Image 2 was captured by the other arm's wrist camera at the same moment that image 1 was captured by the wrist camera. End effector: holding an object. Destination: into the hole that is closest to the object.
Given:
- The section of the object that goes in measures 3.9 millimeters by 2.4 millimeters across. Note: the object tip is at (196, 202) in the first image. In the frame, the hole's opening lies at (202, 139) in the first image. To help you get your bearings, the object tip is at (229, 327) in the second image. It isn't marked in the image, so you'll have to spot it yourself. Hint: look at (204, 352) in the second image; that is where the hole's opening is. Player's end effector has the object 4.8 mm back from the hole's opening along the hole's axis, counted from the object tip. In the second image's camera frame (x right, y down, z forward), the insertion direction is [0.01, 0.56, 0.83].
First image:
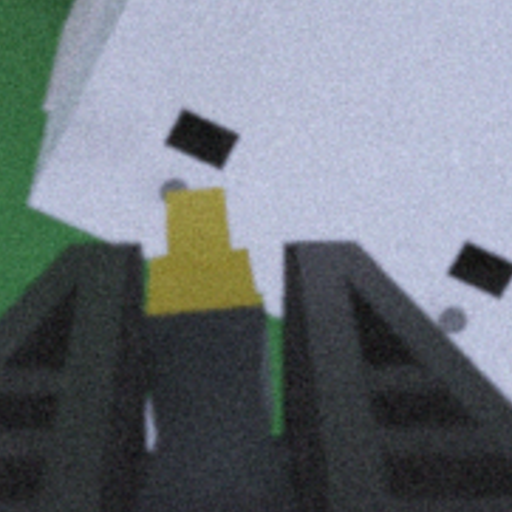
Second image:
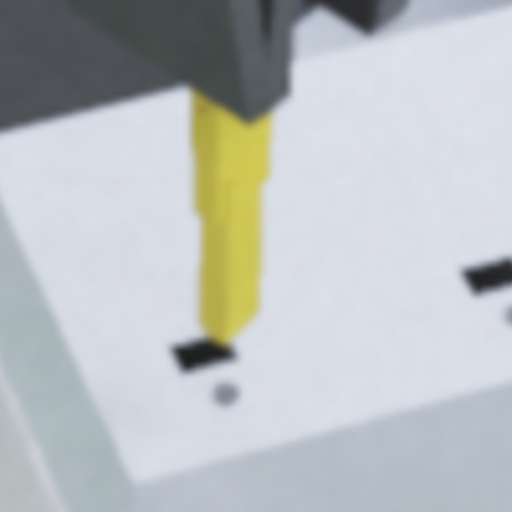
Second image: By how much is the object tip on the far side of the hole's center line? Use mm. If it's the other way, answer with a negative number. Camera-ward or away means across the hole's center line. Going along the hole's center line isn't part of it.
-2
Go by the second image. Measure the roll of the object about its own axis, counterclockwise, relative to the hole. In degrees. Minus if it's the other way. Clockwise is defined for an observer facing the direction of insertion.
31
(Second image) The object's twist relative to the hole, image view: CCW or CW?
CCW
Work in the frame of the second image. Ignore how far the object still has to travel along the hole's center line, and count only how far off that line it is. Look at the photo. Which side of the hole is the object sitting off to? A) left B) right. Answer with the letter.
B
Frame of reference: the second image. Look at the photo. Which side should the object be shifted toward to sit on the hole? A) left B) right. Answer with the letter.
A
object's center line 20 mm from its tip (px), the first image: (204, 322)
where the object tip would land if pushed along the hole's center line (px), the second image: (227, 375)
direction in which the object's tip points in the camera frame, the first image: [-0.03, -0.35, 0.94]
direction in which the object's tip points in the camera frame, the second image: [0.02, 0.60, 0.80]
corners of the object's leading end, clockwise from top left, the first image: (171, 191), (217, 186), (220, 213), (174, 218)
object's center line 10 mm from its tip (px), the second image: (231, 215)
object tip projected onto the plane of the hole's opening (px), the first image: (196, 175)
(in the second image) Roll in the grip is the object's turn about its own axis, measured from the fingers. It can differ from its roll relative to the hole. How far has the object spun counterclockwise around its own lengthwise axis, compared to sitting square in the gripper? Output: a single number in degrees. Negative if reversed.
5
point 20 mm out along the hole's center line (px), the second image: (210, 139)
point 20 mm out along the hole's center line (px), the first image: (201, 259)
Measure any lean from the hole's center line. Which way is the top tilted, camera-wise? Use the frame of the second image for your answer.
Away from the camera.
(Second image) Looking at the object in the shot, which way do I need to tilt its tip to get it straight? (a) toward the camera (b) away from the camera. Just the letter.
b
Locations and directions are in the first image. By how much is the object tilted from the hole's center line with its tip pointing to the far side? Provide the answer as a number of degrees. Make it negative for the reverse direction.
3
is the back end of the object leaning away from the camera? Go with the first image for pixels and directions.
no
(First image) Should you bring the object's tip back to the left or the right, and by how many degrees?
The right, 2°
